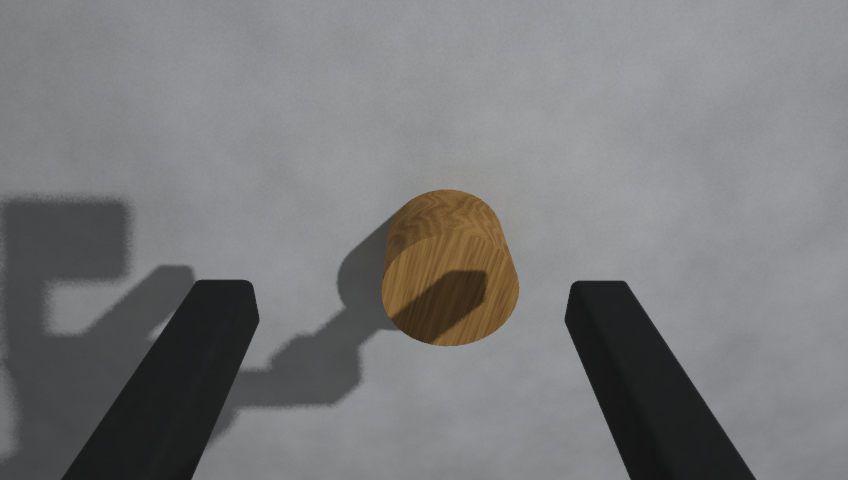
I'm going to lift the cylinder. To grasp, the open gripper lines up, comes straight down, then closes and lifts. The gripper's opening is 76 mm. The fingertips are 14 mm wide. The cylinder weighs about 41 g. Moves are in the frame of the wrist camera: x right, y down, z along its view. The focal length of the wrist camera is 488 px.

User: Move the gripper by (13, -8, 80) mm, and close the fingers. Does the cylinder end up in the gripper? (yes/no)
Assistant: yes

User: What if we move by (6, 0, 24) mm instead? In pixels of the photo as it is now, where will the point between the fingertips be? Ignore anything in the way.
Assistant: (436, 292)
